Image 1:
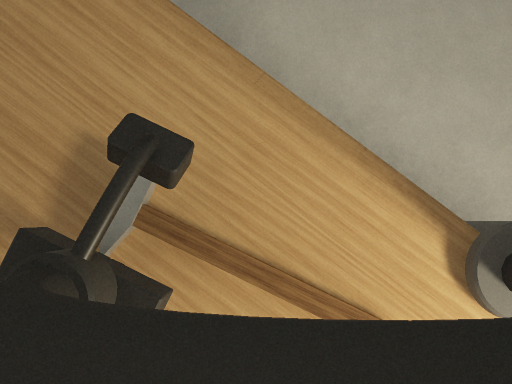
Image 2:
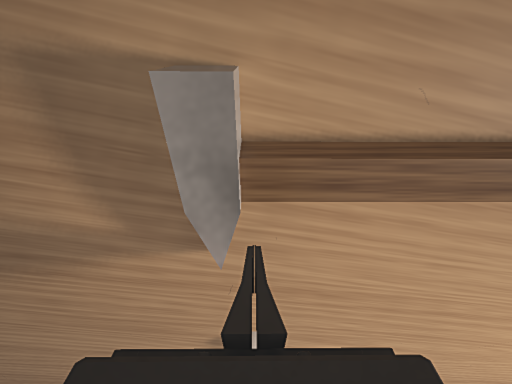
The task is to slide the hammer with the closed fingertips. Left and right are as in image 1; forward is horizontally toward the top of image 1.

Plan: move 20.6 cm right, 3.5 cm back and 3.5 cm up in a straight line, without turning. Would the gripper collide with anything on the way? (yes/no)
no
